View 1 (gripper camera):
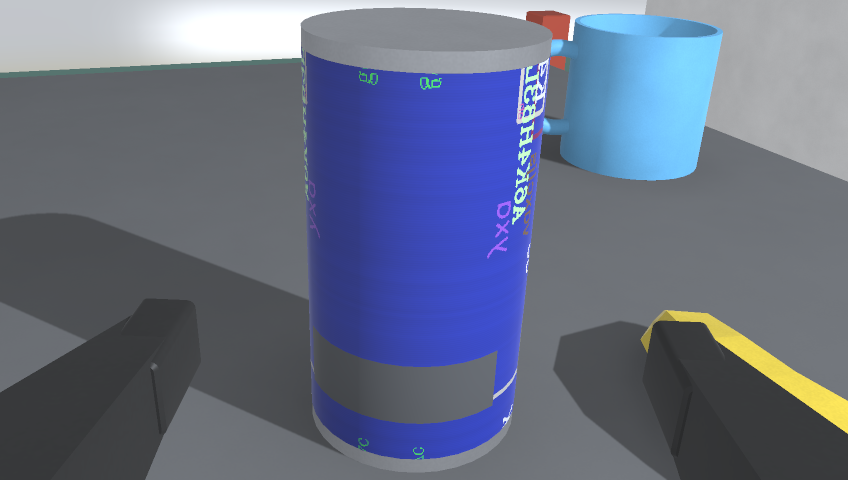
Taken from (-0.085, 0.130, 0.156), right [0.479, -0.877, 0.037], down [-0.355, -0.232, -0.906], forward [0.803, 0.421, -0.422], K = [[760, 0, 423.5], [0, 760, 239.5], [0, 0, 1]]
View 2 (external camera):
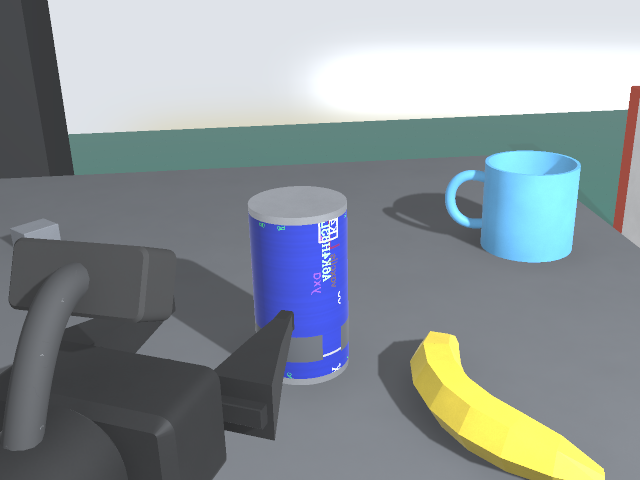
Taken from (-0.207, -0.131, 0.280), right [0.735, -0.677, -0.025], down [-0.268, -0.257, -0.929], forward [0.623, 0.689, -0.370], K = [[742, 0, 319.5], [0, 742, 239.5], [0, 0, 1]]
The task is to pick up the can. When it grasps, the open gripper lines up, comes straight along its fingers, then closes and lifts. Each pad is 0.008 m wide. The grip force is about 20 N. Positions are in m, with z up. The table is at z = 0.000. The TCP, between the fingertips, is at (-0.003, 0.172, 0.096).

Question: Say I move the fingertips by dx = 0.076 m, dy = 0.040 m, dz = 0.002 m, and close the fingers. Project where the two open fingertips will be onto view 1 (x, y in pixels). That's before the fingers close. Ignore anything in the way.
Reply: (296, 140) and (557, 151)

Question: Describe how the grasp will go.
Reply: It slips out as the fingers close.
